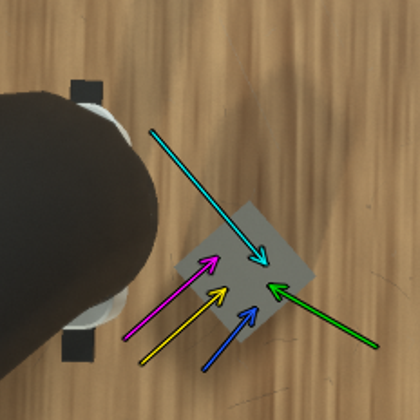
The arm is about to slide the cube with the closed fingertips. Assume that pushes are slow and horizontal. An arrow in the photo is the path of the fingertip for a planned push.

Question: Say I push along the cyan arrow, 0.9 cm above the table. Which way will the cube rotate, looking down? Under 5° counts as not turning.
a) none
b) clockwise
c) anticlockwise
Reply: b
